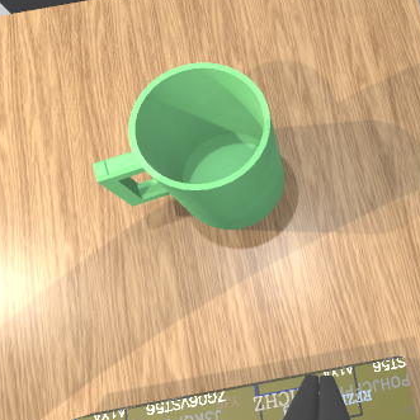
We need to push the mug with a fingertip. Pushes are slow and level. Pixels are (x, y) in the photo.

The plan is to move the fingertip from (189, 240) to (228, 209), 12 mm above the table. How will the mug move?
It slides, and turns counterclockwise by about 20° (seen from above).
